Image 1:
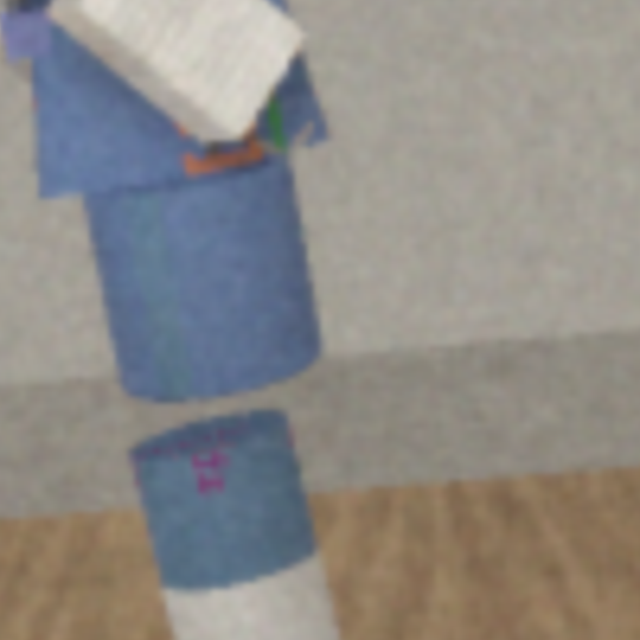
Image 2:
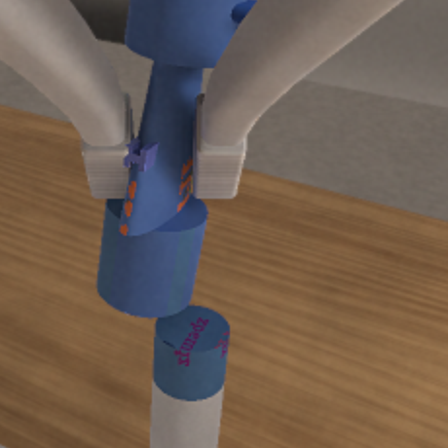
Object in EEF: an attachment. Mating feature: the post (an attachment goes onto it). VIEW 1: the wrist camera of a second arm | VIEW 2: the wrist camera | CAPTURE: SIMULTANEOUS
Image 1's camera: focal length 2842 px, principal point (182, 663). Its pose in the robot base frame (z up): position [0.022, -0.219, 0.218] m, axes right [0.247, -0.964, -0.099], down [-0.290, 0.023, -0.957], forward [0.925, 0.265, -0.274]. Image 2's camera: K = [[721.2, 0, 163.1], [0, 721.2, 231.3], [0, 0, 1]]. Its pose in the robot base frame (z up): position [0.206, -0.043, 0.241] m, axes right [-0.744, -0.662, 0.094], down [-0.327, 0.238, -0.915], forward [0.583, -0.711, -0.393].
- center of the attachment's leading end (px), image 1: (222, 368)
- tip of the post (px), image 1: (208, 435)
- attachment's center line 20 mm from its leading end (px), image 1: (185, 174)
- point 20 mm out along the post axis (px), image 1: (159, 233)
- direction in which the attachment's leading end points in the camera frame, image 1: [0.18, 0.91, 0.36]
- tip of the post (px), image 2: (192, 327)
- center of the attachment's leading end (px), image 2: (144, 289)
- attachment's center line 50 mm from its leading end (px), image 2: (179, 64)
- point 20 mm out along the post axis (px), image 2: (198, 246)
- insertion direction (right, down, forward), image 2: [-0.04, 0.86, 0.51]
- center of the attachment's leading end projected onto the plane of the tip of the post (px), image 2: (143, 302)
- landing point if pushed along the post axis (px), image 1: (230, 402)

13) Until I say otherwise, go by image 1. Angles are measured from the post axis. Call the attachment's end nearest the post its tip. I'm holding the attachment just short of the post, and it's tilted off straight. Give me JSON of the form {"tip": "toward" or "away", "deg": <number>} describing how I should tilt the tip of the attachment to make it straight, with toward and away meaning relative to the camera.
{"tip": "toward", "deg": 5.0}

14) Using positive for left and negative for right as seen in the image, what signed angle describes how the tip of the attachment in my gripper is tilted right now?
2.8°

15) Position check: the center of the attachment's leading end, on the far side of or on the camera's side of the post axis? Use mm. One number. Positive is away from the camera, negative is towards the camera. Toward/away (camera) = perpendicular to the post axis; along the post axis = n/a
12.9

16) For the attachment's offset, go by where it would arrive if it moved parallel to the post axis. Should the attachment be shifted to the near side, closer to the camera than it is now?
Yes

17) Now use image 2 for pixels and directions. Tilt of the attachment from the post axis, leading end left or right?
left

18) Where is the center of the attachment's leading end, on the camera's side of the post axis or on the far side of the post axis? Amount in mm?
far side, 7.8 mm

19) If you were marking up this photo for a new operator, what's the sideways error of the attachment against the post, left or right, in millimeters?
Left, 10.7 mm

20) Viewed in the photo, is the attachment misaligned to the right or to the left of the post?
Left
